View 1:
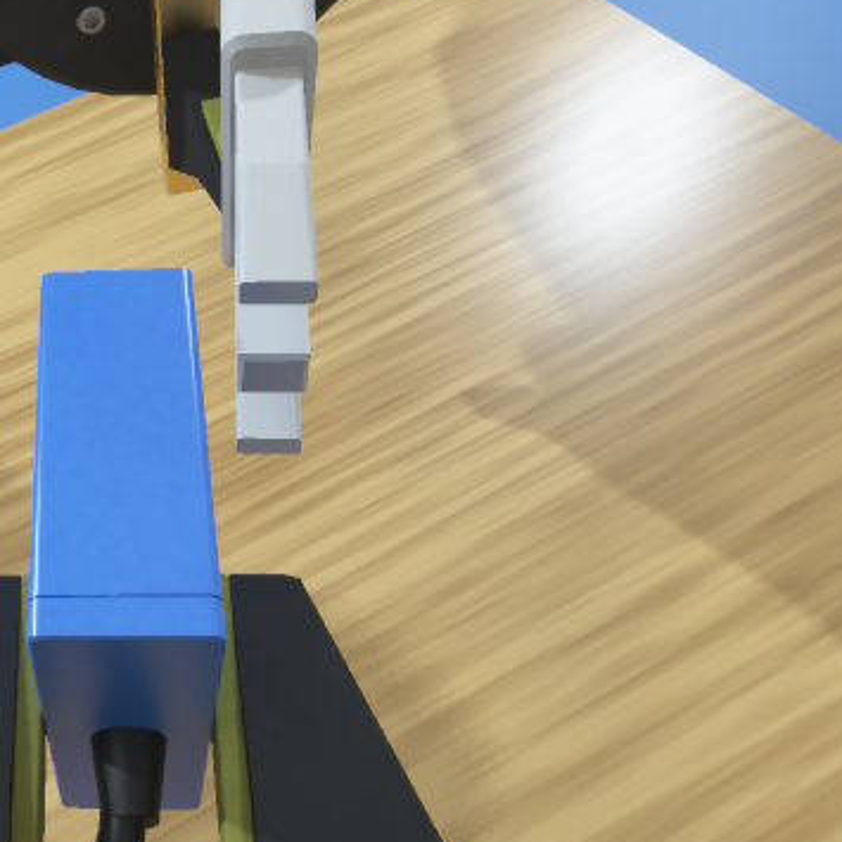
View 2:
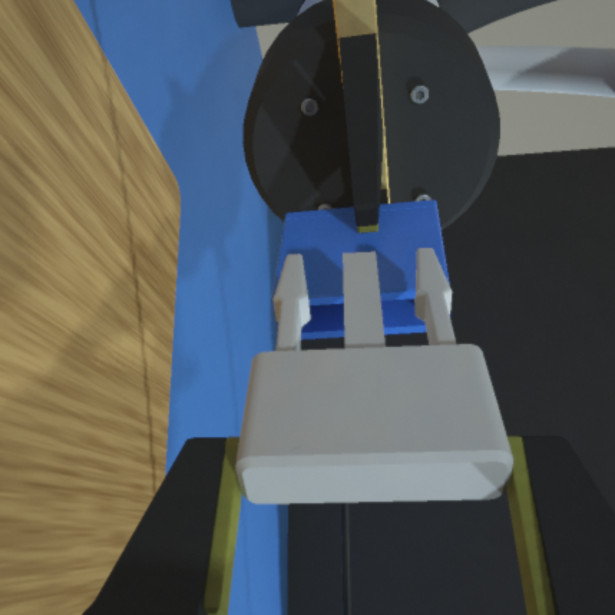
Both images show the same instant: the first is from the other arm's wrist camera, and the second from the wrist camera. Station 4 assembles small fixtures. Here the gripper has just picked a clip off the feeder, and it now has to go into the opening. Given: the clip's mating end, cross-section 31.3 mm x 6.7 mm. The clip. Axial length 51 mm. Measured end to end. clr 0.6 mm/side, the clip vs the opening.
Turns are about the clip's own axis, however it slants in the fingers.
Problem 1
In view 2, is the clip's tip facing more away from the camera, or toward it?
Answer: Away
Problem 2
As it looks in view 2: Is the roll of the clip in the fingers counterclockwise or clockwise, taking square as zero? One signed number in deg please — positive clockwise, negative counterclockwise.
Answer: 0
